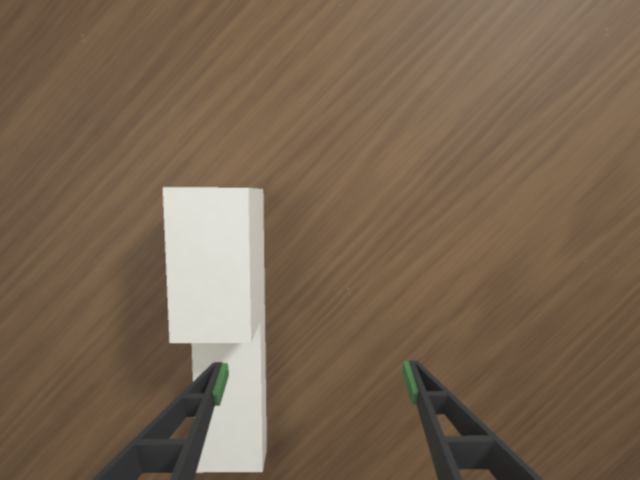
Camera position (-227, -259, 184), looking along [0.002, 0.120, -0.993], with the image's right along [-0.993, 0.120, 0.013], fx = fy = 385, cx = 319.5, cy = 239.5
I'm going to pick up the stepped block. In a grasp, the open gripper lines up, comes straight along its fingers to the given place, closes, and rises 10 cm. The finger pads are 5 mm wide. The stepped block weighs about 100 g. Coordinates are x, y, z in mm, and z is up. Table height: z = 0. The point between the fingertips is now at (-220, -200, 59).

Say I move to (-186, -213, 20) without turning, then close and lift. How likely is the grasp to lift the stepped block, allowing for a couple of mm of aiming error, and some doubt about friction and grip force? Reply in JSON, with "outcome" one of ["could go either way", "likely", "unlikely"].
{"outcome": "likely"}

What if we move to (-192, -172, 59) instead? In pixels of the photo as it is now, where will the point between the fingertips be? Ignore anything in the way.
(246, 452)

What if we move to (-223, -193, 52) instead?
(327, 378)

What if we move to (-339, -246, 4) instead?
(555, 192)
